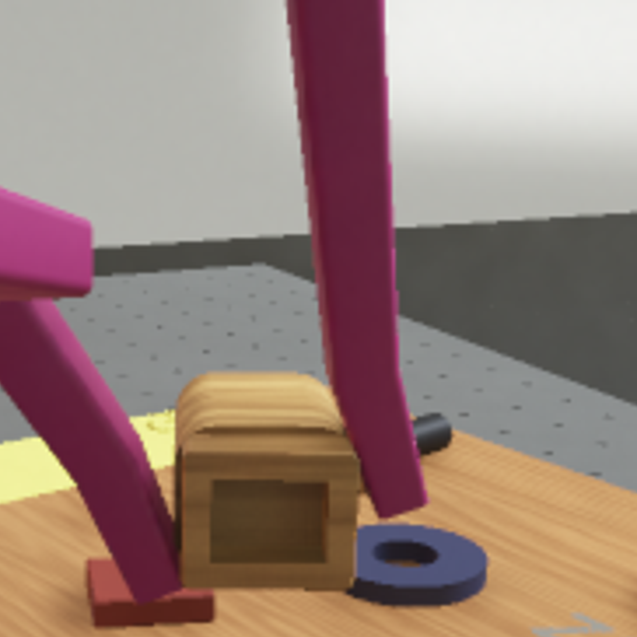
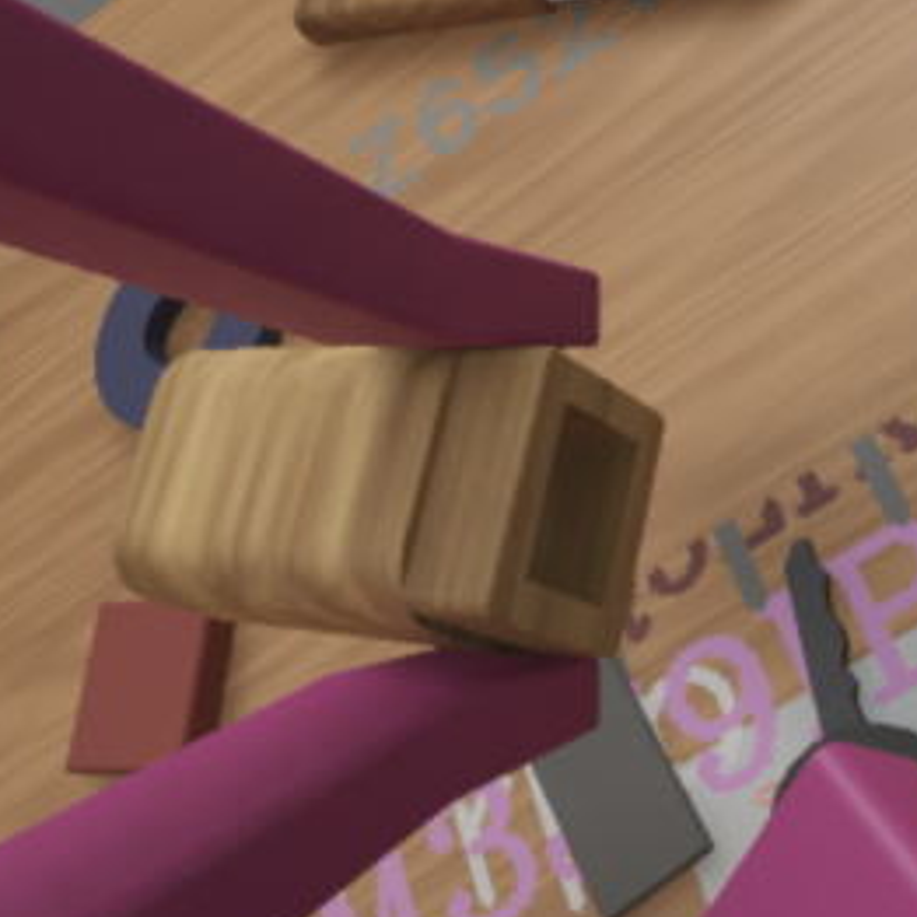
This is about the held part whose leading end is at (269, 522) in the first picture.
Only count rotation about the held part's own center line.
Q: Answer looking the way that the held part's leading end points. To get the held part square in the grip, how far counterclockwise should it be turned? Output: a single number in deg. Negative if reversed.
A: -20.3

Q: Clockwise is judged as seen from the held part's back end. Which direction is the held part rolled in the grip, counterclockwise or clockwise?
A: Counterclockwise

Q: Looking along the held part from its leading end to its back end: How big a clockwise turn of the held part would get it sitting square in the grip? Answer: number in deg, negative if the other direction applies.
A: -20.3
